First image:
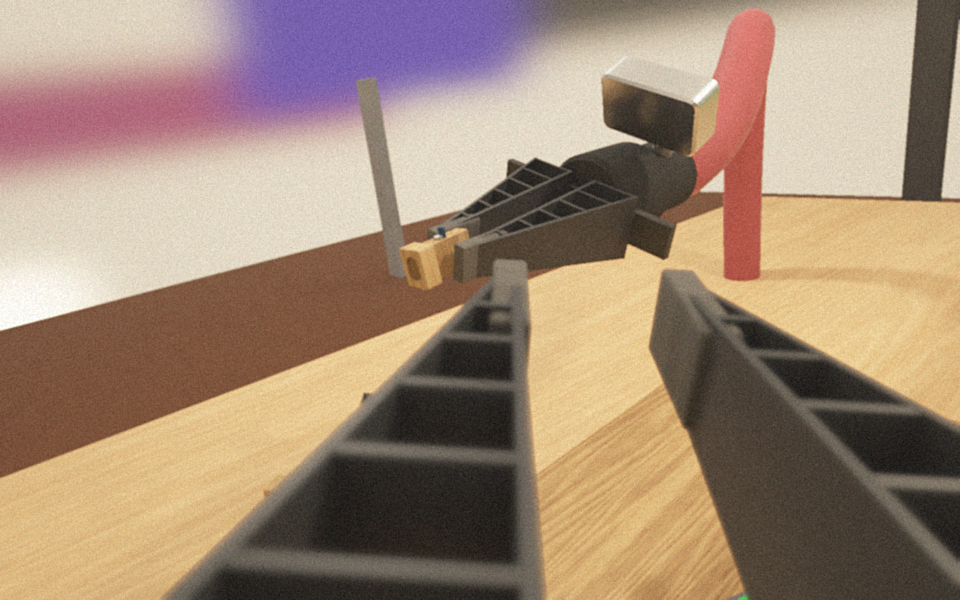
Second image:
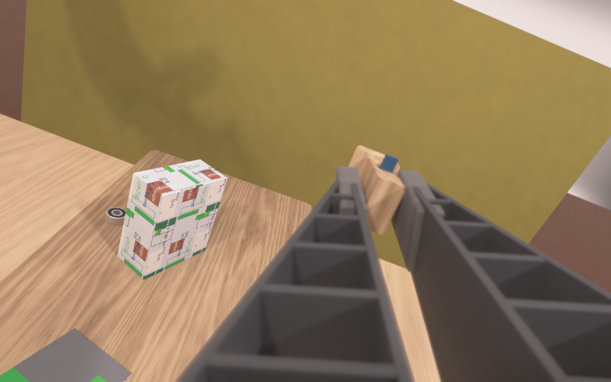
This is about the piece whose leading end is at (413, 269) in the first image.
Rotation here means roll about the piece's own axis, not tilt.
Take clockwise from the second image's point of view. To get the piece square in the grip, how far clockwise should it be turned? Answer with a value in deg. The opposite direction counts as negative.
-18
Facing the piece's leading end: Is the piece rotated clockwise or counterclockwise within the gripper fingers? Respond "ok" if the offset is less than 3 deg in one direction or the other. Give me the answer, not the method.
Counterclockwise
